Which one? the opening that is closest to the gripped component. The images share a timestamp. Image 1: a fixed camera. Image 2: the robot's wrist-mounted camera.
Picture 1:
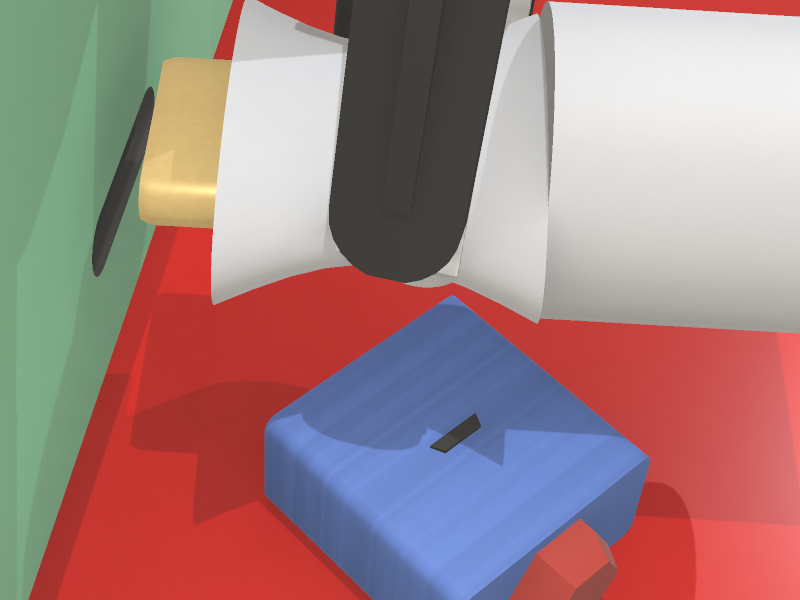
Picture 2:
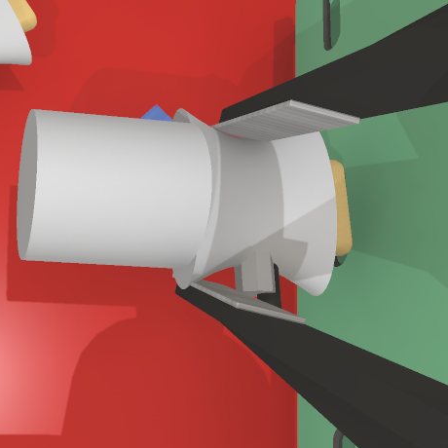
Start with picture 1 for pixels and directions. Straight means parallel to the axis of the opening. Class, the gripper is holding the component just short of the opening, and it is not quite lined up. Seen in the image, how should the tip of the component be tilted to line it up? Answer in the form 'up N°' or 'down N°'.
up 5°

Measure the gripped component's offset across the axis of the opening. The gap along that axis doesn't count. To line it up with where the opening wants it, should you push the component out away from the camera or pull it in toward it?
Push out

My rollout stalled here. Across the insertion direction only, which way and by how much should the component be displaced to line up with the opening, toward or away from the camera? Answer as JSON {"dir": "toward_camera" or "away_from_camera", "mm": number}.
{"dir": "away_from_camera", "mm": 4.5}

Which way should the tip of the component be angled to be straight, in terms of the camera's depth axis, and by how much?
Away from the camera, 4°

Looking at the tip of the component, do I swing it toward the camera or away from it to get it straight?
Away

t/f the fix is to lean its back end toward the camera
true

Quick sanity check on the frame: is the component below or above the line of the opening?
Above

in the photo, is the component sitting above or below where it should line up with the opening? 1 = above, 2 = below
1

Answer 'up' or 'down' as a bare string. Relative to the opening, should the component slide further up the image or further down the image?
down
